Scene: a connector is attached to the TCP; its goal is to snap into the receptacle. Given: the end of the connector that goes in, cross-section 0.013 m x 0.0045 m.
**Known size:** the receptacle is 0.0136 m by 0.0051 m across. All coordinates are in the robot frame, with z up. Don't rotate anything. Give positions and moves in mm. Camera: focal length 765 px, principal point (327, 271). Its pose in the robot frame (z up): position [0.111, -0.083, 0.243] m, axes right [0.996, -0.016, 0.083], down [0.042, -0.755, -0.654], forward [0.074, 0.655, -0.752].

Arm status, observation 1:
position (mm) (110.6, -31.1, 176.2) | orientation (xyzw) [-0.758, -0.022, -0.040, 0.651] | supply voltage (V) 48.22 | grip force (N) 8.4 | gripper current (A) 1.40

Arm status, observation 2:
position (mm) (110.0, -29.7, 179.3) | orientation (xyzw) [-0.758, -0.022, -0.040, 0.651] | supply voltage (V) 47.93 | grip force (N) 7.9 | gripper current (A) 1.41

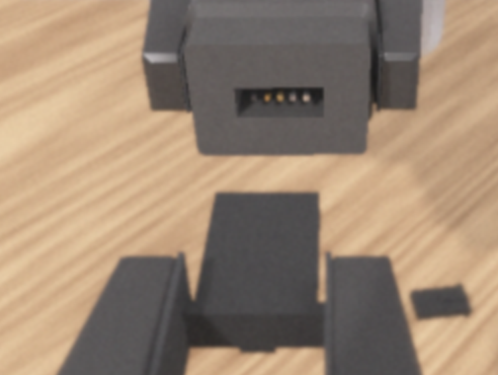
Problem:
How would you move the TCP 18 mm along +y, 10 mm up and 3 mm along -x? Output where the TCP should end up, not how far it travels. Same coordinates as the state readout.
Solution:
(107.0, -11.7, 189.3)
